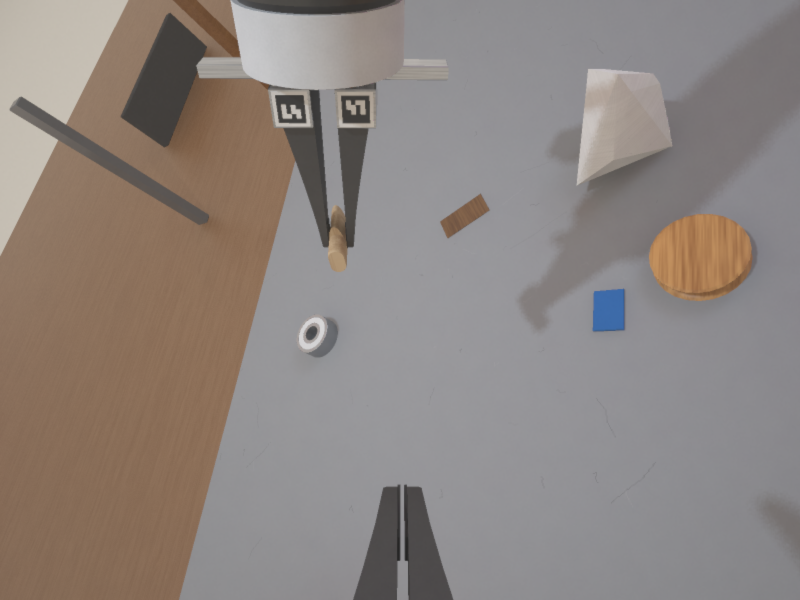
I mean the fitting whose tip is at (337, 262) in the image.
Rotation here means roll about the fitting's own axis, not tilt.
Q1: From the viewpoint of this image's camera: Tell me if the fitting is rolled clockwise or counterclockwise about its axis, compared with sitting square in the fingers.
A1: counterclockwise
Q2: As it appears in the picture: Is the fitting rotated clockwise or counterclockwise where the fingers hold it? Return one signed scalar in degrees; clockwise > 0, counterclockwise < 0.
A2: -8.8
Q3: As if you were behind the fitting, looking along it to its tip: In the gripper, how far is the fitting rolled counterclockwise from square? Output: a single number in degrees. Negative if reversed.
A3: -8.8
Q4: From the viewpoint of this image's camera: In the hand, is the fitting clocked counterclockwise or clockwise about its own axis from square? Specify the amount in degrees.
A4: 8.8° counterclockwise
